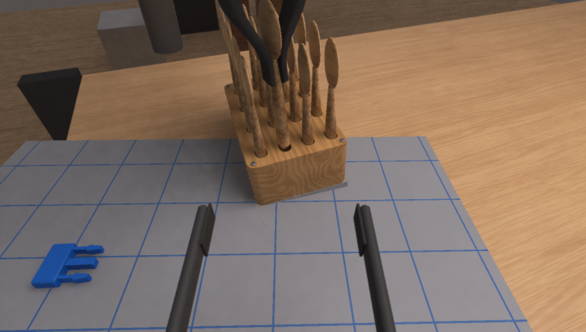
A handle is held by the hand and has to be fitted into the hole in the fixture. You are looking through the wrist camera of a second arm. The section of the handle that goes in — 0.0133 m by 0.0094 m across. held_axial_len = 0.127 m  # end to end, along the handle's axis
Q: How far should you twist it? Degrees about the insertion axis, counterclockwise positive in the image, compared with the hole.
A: -18
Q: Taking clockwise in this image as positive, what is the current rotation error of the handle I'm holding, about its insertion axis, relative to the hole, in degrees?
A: -18°
